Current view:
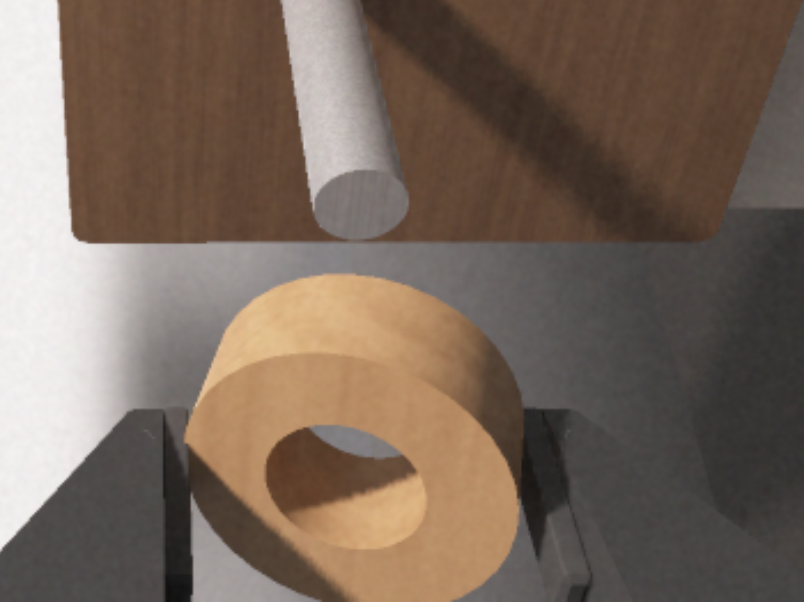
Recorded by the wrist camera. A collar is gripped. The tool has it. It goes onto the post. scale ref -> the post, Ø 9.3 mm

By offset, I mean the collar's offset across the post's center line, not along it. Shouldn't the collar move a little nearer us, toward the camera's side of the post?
No
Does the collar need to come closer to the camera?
No.
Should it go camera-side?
No.
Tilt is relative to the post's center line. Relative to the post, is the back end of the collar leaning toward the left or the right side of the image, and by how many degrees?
Toward the left side, 15 degrees
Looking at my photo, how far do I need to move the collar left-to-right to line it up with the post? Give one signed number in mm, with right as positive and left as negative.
+2.8 mm
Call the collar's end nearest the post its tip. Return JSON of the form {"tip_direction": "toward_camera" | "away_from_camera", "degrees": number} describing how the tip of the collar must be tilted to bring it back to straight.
{"tip_direction": "toward_camera", "degrees": 13}
